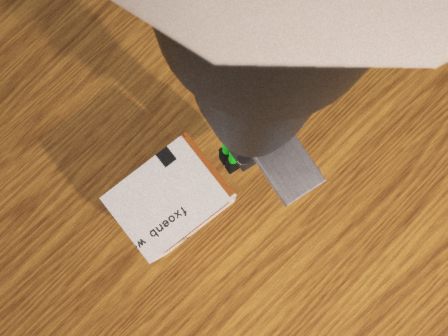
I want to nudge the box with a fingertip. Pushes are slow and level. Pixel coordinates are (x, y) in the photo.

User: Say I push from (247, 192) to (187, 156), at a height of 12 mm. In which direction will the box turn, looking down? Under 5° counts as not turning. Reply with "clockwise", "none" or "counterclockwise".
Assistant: counterclockwise
